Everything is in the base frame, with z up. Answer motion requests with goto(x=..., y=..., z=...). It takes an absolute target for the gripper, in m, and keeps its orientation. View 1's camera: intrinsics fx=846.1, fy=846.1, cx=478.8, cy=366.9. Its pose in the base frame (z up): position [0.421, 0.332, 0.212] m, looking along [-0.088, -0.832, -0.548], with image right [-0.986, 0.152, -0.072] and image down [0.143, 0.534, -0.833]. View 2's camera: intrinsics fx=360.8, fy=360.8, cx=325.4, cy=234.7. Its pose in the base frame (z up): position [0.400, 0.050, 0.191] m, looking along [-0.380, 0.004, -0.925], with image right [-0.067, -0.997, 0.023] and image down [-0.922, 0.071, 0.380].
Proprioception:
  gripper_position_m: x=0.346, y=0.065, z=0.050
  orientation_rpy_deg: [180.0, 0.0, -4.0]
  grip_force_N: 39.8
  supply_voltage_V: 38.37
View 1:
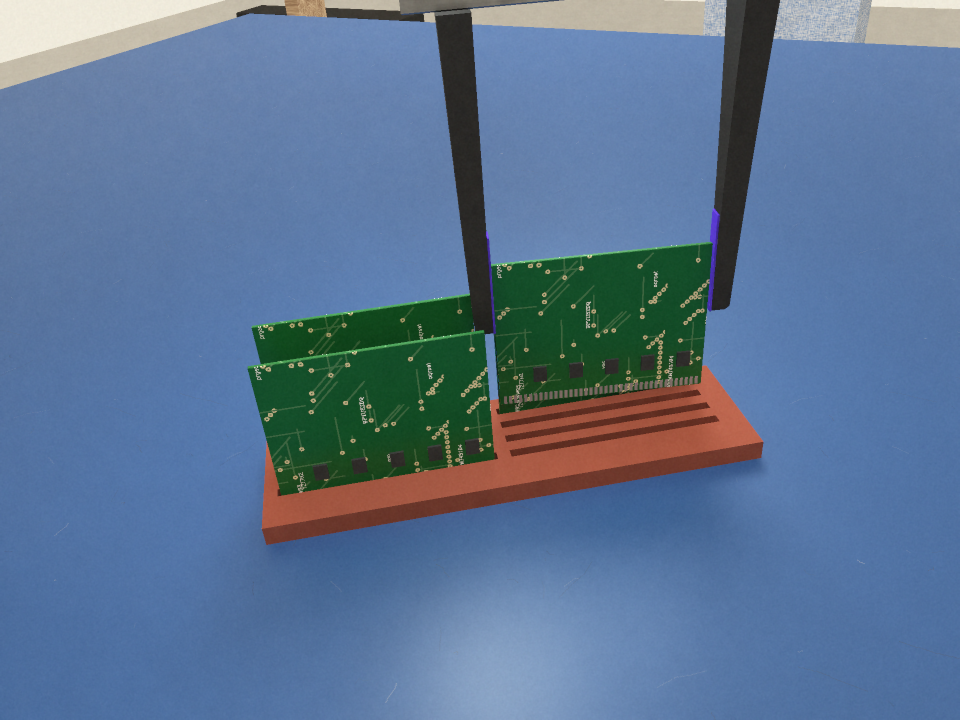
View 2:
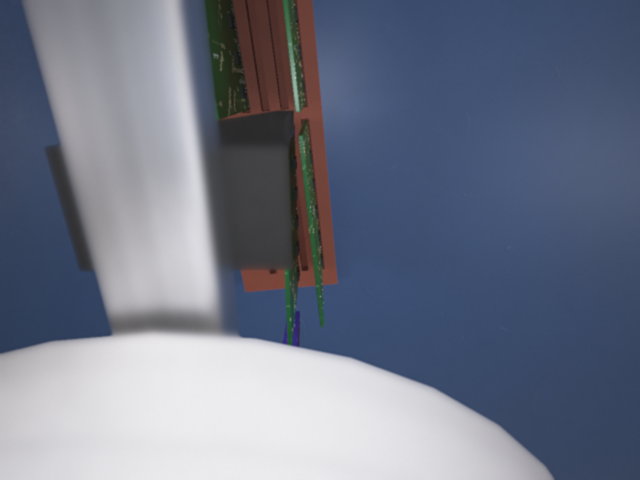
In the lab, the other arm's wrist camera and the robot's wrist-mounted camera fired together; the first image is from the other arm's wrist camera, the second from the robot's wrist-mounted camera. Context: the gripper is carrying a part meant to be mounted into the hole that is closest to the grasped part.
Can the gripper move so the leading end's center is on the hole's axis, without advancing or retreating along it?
goto(x=0.346, y=0.065, z=0.050)

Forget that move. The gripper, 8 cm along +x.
goto(x=0.426, y=0.065, z=0.050)
